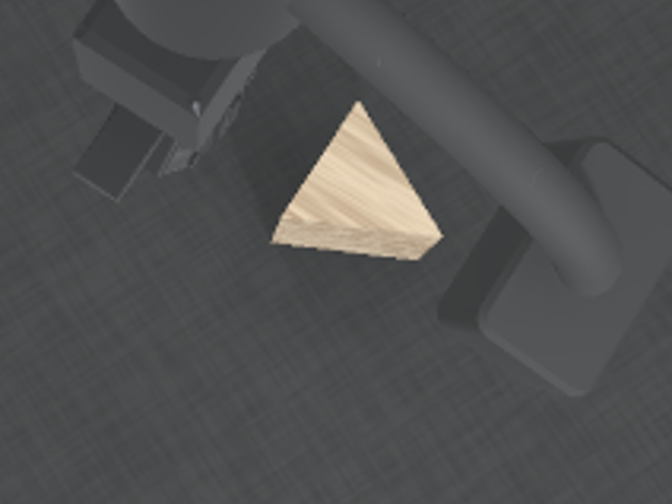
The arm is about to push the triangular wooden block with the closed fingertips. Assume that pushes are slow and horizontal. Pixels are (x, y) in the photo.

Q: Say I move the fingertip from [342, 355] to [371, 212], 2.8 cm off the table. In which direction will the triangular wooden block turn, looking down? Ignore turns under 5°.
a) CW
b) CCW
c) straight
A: b
